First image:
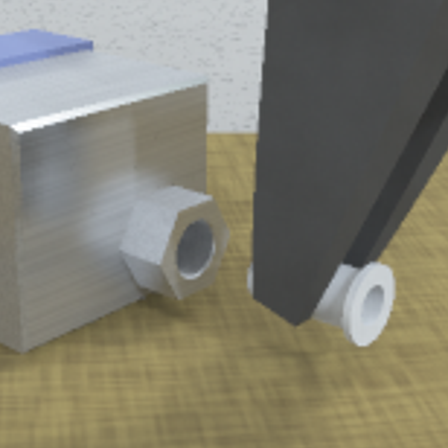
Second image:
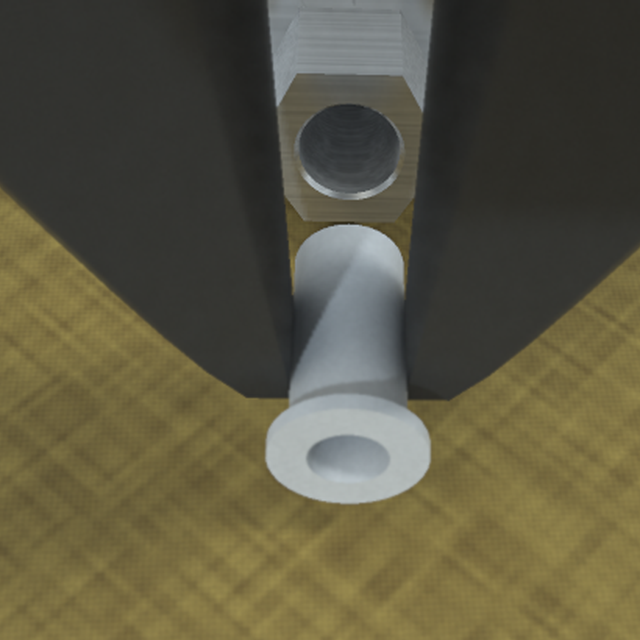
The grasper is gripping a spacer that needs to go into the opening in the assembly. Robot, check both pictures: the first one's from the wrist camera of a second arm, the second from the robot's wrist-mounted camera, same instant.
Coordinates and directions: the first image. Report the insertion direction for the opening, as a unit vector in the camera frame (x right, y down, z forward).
[-0.85, -0.17, 0.50]
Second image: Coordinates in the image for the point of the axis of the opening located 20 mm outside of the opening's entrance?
(348, 257)
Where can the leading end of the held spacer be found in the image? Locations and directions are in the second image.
(349, 267)
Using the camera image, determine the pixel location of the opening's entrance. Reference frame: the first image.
(196, 248)
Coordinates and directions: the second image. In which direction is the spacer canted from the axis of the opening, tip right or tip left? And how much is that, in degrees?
0°
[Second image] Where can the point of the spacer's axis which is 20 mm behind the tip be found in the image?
(348, 388)
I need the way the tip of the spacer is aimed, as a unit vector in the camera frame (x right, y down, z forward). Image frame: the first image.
[-0.85, -0.17, 0.50]
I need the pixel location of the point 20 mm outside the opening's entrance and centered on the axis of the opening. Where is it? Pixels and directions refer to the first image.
(259, 269)
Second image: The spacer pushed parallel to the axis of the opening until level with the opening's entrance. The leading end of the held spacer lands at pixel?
(349, 154)
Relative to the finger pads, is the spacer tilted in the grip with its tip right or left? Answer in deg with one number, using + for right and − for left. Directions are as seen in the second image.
0
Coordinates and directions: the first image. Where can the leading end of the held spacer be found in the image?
(265, 271)
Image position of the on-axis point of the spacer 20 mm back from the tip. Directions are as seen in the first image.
(334, 293)
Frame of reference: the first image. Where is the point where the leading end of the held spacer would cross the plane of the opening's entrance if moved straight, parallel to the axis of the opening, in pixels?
(196, 248)
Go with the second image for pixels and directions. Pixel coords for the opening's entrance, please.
(349, 154)
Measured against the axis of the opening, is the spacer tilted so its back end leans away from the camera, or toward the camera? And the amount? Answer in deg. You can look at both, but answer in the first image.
0°
